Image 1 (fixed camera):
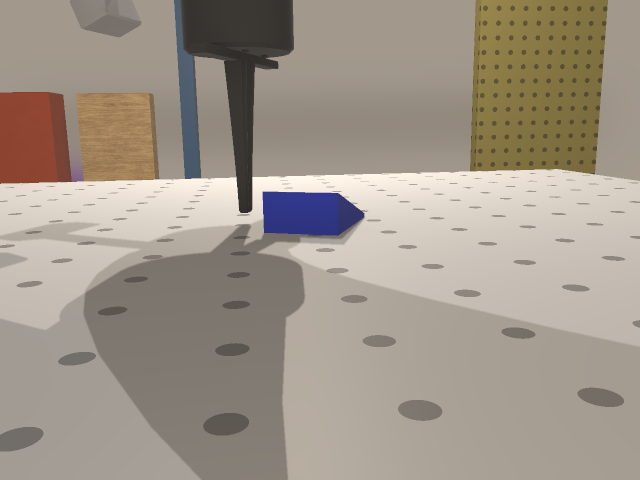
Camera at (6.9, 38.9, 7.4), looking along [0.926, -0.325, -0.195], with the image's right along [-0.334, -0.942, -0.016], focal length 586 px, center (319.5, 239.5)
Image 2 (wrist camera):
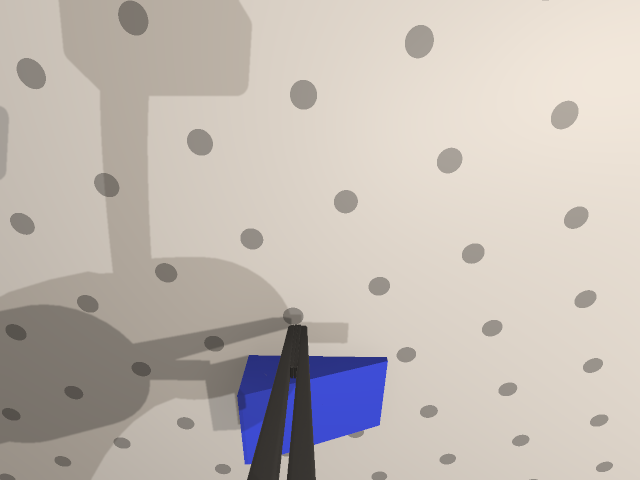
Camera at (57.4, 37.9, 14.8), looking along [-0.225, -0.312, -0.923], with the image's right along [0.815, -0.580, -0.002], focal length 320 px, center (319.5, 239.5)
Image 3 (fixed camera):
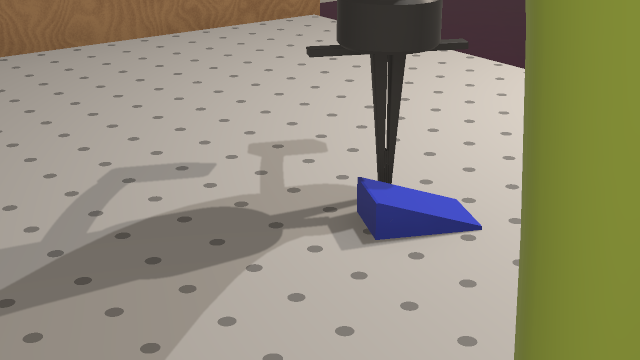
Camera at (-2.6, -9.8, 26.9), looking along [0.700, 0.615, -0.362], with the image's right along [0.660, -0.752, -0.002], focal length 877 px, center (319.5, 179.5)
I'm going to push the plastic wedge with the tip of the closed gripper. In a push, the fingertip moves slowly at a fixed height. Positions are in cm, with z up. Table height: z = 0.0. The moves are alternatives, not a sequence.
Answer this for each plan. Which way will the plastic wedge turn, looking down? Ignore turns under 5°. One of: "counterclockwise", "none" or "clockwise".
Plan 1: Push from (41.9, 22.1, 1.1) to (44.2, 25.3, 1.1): clockwise
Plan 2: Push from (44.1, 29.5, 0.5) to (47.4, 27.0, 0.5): clockwise
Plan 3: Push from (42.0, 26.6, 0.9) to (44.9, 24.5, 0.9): counterclockwise
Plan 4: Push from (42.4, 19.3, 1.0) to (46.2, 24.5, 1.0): none
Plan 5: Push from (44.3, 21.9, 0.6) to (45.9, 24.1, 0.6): none
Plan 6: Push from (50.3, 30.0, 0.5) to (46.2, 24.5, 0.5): none
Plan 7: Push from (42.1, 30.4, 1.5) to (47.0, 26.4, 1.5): clockwise
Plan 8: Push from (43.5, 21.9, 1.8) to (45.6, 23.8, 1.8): none
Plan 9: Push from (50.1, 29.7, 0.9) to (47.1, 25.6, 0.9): none
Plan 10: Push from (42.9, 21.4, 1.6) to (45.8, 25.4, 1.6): clockwise
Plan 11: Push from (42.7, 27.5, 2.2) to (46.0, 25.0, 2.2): counterclockwise
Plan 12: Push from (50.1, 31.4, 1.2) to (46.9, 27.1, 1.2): counterclockwise
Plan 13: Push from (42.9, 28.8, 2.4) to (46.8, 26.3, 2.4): clockwise
